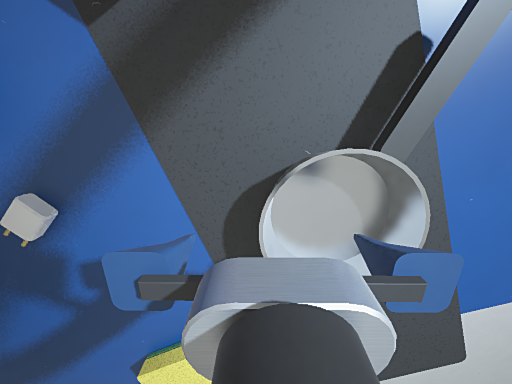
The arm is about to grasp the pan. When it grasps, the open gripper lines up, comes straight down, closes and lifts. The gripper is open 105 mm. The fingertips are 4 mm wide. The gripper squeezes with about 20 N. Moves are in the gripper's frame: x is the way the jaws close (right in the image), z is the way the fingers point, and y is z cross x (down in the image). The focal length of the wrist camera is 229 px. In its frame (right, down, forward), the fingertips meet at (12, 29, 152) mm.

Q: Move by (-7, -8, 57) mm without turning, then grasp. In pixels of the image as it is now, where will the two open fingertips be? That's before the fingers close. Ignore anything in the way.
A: (203, 195) and (322, 195)

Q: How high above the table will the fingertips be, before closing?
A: 27 mm

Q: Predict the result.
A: It swings in the fingers, since they grip too far from its center of mass.

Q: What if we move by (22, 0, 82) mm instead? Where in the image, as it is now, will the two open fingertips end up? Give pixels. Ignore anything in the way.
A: (238, 194) and (343, 194)

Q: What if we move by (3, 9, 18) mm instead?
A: (207, 234) and (347, 235)

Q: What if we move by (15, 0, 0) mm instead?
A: (217, 235) and (376, 236)

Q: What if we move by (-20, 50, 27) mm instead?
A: (185, 271) and (309, 271)
